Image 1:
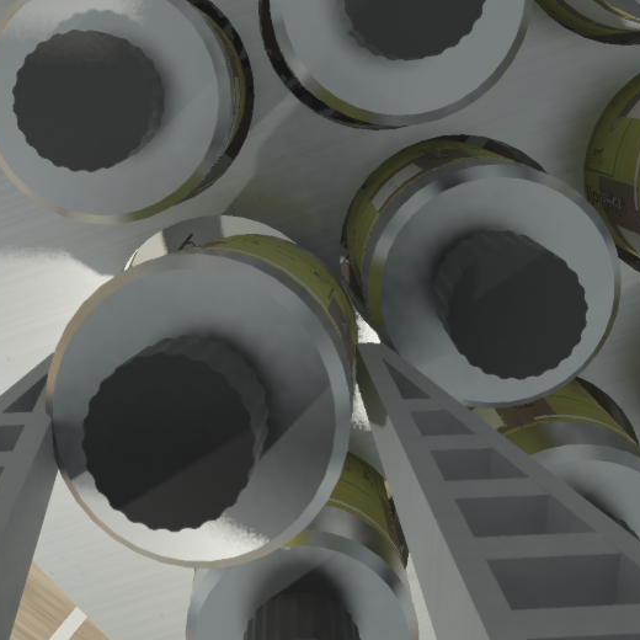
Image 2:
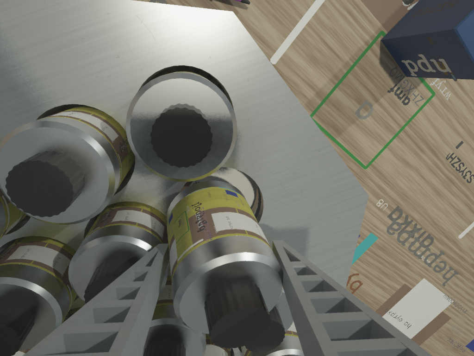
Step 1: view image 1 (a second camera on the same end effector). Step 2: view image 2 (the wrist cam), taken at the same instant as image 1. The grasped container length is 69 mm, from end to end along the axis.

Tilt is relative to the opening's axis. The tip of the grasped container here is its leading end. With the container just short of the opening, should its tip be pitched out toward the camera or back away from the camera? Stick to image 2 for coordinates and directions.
Back away from the camera
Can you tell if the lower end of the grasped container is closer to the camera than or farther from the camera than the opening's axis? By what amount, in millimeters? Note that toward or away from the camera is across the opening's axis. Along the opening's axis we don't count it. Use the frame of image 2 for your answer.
1.1 mm closer
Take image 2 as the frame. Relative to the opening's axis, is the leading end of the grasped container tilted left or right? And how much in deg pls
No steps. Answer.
5.6° left
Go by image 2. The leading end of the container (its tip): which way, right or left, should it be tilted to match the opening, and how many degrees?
Right, 5.6°
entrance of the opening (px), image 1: (220, 327)
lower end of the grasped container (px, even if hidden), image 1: (253, 338)
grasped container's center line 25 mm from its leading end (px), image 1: (231, 364)
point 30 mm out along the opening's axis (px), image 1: (206, 381)
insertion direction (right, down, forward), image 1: [0.03, -0.13, 0.99]
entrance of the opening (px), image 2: (220, 208)
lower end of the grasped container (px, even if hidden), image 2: (207, 214)
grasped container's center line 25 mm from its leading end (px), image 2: (216, 244)
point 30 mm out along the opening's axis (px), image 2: (226, 237)
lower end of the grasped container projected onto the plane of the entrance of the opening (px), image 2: (207, 209)
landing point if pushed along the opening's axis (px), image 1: (254, 328)
